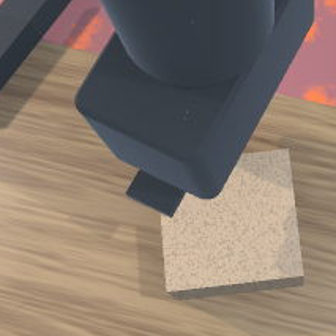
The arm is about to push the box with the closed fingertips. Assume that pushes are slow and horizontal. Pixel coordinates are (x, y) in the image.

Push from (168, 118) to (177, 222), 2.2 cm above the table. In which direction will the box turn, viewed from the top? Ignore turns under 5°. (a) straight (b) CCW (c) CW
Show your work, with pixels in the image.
In the image, it goes mostly down.
The center of mass is at (232, 226).
The push's line passes left of the center of mass.
Pushing down, left of the center of mass, turns it counterclockwise.
Answer: b
